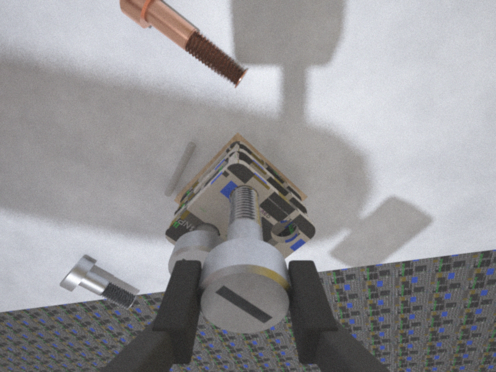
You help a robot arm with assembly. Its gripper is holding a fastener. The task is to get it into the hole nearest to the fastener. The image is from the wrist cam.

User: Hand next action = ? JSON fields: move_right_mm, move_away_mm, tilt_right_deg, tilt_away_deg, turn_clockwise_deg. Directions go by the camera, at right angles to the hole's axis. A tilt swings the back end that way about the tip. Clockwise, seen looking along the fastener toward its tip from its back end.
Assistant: {"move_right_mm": -0.5, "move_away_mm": 0.3, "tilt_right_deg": 1, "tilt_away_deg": 0, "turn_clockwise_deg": 0}

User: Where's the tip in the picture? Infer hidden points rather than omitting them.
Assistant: (244, 198)

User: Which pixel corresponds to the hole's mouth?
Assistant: (244, 198)

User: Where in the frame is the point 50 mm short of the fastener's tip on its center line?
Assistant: (244, 244)

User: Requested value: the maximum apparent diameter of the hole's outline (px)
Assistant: 30 px

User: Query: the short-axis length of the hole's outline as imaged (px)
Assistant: 26 px

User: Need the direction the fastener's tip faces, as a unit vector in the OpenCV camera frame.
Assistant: [0.00, -0.43, 0.90]

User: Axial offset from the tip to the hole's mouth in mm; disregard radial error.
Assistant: 0.2 mm

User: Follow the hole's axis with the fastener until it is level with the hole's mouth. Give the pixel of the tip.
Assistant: (244, 198)
